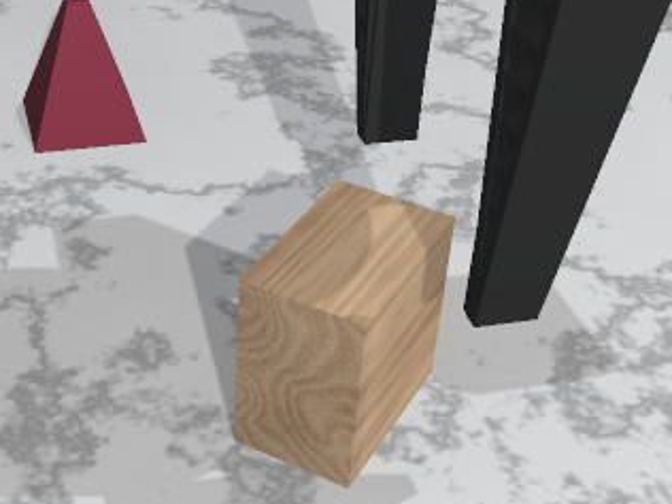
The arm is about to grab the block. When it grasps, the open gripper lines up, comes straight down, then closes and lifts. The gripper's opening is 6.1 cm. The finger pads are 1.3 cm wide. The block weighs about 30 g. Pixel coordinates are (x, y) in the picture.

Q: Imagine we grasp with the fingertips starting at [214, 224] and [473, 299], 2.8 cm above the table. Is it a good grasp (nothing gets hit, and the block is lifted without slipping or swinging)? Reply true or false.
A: true
